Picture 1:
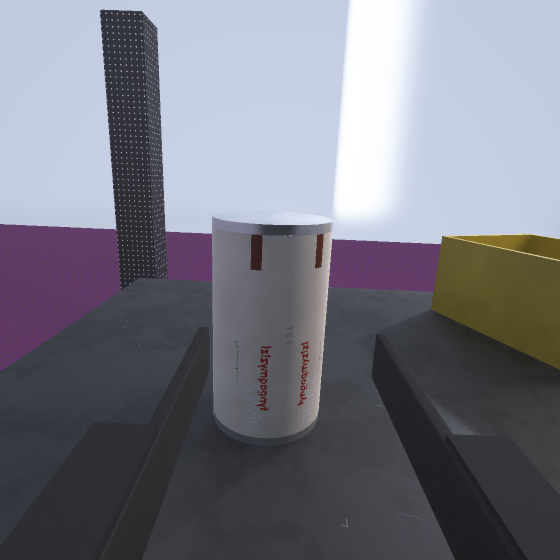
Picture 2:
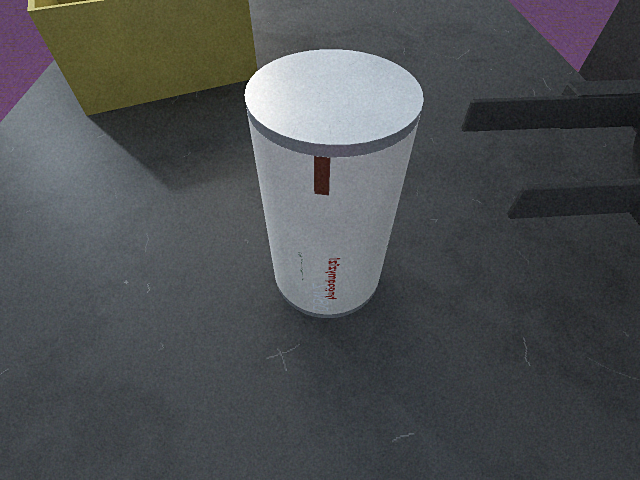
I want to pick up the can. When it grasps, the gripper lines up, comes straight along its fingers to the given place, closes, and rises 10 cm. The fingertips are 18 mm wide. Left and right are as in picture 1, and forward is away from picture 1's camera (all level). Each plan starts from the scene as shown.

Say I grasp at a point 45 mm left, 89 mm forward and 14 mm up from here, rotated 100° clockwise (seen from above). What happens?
The fingers miss it, and close on air.

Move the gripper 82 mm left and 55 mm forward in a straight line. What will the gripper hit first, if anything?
Nothing

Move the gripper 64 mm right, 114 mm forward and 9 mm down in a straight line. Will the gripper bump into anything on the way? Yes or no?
Yes

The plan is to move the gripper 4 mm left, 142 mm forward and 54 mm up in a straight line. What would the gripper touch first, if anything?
The can
